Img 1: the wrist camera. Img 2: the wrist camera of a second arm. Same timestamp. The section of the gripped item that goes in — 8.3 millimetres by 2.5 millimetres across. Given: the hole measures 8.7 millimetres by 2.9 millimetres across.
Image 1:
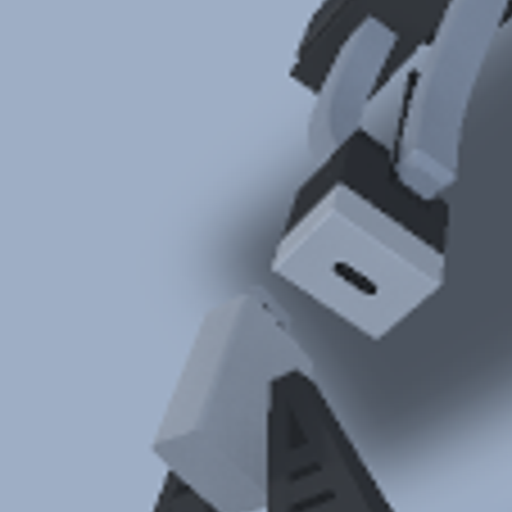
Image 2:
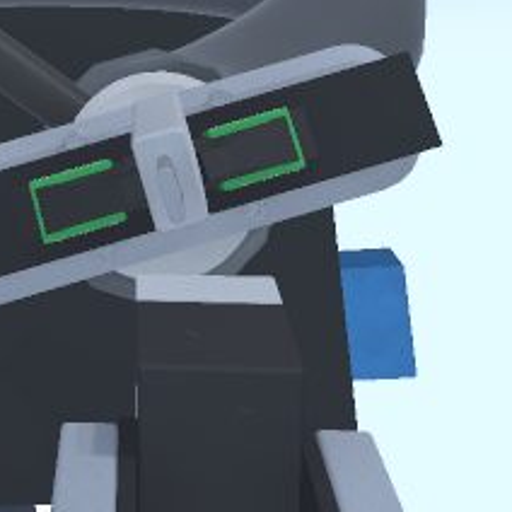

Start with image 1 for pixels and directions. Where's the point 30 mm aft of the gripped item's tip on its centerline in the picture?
[217, 462]

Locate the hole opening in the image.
[355, 278]

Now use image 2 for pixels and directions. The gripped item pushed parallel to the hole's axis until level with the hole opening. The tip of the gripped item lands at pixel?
[177, 250]

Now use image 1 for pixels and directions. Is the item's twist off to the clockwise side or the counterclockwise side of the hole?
clockwise

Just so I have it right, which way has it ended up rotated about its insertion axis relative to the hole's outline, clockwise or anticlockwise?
Clockwise

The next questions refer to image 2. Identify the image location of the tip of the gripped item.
[171, 195]

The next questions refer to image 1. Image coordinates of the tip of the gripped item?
[271, 304]

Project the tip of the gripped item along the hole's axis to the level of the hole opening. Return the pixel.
[298, 218]

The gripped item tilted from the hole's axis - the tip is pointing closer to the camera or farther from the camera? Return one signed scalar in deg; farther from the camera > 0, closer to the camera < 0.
0

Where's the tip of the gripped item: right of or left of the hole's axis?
left

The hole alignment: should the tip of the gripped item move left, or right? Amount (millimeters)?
right, 11.4 mm

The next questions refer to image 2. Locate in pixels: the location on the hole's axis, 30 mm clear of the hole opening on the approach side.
[190, 271]

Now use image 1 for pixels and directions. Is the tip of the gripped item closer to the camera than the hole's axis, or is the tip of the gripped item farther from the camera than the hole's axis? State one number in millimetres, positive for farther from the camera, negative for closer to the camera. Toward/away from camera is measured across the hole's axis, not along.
-9.1

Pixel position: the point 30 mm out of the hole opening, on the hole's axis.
[324, 409]

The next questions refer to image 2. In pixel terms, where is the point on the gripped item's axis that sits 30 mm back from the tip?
[166, 140]

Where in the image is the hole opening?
[204, 365]
